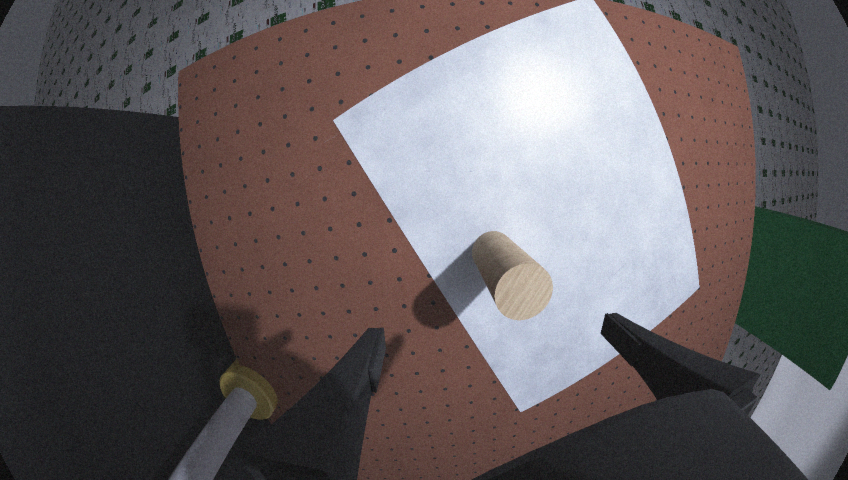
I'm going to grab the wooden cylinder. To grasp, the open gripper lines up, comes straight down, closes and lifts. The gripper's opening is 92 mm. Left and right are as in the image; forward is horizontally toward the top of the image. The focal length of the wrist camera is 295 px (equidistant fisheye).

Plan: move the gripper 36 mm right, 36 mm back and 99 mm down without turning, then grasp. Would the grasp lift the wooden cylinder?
No

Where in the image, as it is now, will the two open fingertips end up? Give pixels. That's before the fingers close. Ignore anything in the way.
(453, 307) and (566, 300)

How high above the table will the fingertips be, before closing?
80 mm

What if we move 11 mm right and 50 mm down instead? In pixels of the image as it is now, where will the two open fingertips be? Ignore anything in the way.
(417, 288) and (575, 281)

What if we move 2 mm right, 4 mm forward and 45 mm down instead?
(399, 284) and (566, 278)

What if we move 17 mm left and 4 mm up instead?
(339, 341) and (573, 332)

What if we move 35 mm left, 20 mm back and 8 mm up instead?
(304, 381) and (527, 380)

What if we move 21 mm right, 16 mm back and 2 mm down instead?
(439, 366) and (626, 344)

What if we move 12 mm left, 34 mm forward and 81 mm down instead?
(380, 216) and (527, 214)

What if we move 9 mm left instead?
(362, 337) and (585, 325)

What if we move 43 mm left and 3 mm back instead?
(286, 337) and (510, 338)
